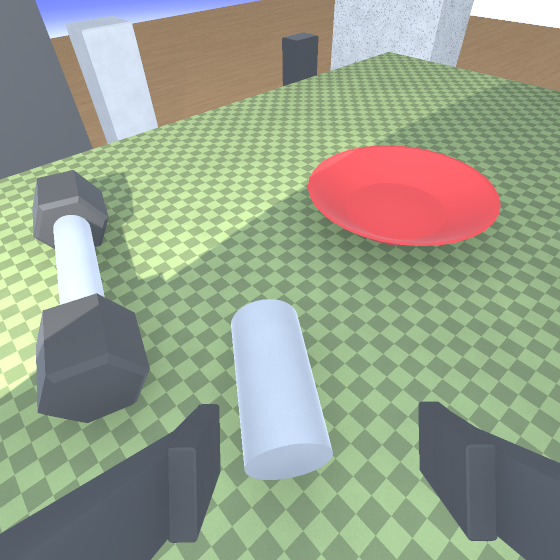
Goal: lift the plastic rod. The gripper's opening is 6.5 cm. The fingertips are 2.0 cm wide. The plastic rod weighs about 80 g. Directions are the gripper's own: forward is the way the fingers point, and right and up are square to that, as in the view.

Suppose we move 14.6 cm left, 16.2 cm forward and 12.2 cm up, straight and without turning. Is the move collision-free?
No
